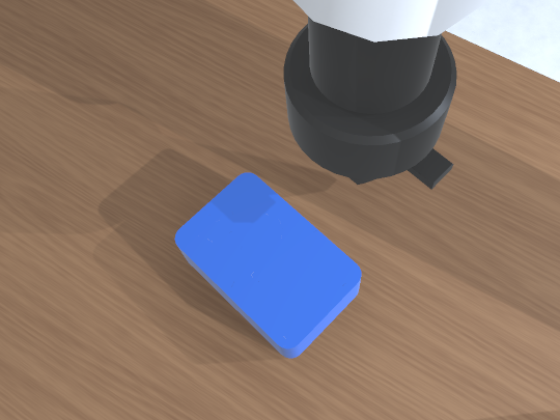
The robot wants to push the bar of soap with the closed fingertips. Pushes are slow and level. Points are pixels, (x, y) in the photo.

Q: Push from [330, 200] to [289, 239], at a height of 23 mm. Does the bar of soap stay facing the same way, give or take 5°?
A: Yes.
